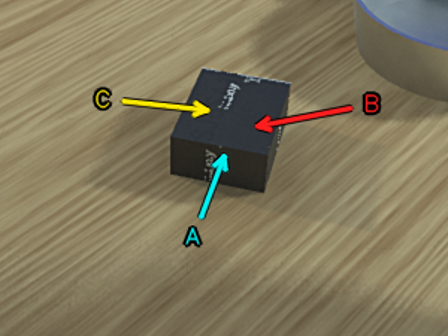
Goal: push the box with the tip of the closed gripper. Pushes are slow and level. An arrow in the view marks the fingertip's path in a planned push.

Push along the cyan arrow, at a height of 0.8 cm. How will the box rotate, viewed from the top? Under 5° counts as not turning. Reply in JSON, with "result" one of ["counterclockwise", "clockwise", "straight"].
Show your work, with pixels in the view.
The push goes from (201, 216) to (224, 156).
In the view, it goes mostly up.
The center of mass is at (231, 127). Projected to the push's height, it's at (231, 136).
The push's line passes through the center of mass.
Pushing up, through the center of mass, slides it with almost no turn.
Answer: {"result": "straight"}
